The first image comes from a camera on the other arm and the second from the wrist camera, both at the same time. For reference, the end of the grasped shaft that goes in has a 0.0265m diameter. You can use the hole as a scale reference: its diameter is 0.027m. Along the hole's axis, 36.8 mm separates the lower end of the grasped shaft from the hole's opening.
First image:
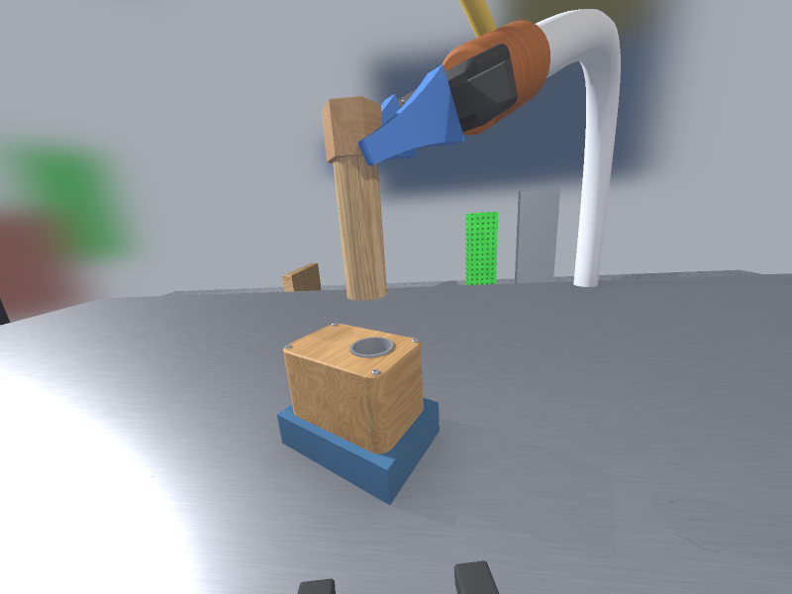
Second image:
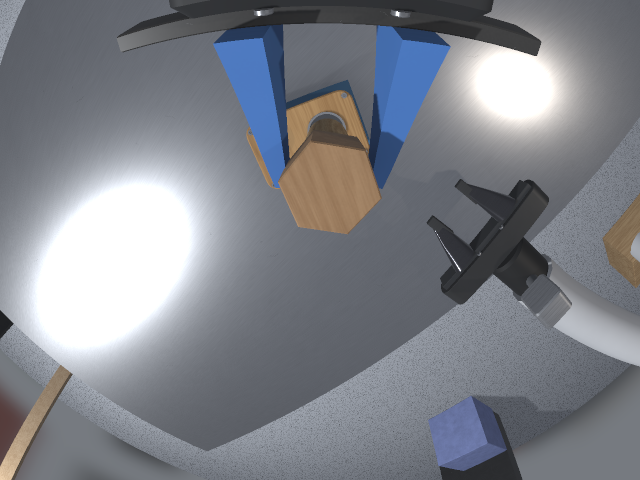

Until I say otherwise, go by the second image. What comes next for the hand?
It's lined up and straight, so slide it straight in.
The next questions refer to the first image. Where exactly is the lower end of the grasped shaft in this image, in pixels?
(367, 294)
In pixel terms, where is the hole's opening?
(371, 345)
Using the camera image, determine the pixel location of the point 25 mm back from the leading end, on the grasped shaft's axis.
(364, 257)
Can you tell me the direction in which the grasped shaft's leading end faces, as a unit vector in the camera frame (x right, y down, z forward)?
[0.06, 0.97, 0.25]
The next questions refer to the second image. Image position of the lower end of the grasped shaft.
(327, 137)
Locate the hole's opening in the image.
(326, 130)
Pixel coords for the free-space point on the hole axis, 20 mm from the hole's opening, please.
(327, 134)
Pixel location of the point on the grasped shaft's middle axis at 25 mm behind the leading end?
(327, 144)
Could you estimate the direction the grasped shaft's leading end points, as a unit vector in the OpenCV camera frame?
[0.01, -0.47, 0.88]
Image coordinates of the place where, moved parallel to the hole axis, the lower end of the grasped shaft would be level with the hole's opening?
(326, 130)
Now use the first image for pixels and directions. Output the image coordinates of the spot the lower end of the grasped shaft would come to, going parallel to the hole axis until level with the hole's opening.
(371, 345)
